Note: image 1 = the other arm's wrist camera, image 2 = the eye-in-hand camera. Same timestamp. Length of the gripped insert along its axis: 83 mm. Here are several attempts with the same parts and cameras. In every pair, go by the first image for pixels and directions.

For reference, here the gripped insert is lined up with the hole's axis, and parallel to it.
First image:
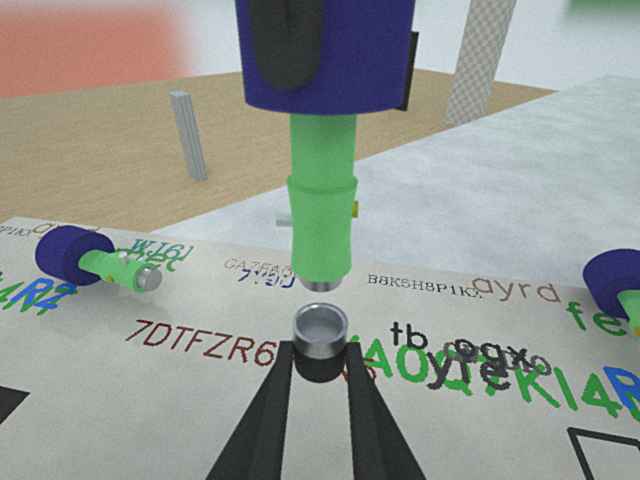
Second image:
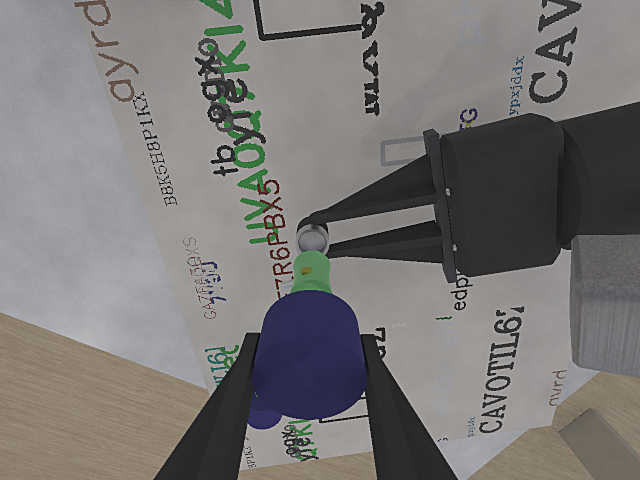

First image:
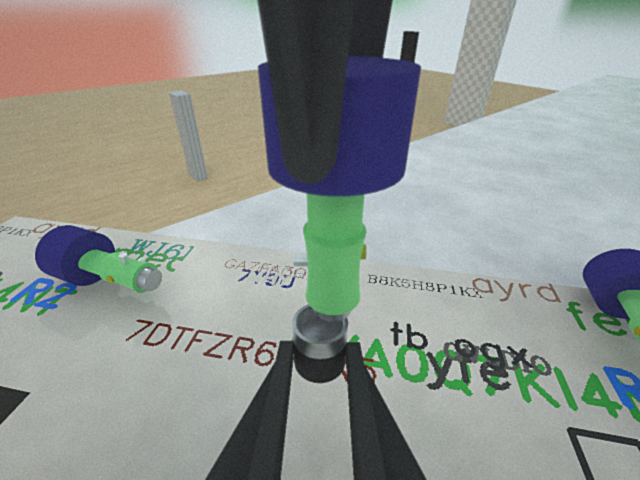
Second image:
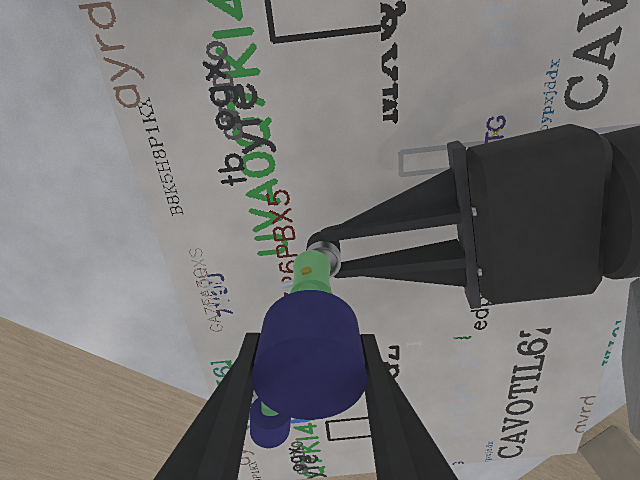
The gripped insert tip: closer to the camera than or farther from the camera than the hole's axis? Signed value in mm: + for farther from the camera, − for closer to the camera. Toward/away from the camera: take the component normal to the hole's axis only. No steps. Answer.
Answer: 5

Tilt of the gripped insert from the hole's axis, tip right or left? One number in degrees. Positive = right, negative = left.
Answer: 1

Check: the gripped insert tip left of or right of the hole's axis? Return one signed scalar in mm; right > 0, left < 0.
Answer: 5

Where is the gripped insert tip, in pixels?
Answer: [332, 307]

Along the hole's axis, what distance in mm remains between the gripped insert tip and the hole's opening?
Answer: 3 mm

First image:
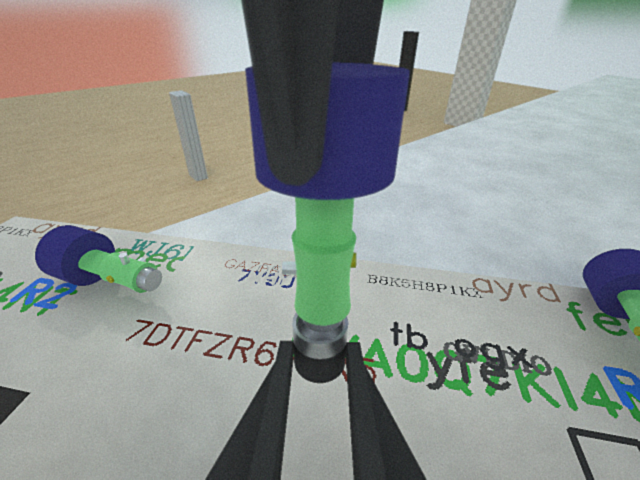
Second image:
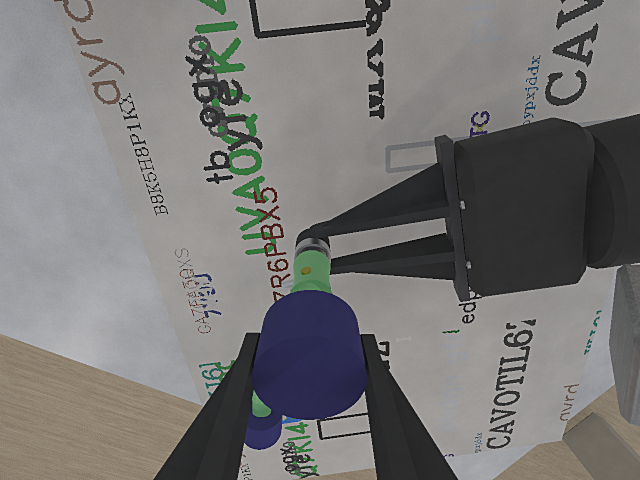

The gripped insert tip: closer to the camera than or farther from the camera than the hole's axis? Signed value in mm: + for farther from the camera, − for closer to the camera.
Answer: 0

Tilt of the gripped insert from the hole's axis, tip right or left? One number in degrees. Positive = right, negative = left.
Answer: 0

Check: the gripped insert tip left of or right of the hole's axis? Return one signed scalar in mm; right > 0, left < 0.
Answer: 1

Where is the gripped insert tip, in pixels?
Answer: [322, 317]

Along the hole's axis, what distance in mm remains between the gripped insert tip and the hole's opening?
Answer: 2 mm

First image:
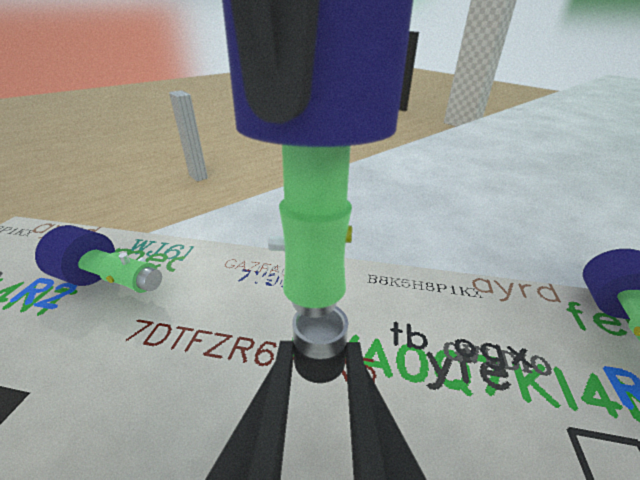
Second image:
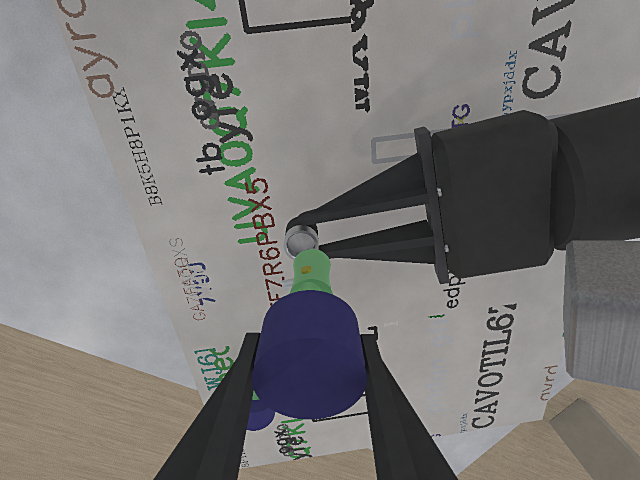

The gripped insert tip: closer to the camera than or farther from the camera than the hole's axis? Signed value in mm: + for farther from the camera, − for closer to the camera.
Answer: -6

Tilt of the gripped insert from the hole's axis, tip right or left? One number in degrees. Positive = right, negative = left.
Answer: 0

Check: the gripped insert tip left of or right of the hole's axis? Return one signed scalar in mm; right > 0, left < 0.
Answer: -2

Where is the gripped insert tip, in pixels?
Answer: [314, 302]

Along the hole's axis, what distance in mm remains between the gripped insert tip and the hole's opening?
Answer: 15 mm
